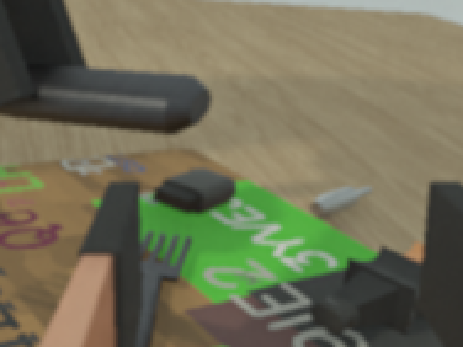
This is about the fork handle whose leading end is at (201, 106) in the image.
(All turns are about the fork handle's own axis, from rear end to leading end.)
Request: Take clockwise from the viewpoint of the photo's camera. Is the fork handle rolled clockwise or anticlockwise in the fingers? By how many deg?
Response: anticlockwise, 16°
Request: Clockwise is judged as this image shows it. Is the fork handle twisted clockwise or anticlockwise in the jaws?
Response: anticlockwise
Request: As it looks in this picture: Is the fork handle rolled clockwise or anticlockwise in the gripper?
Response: anticlockwise
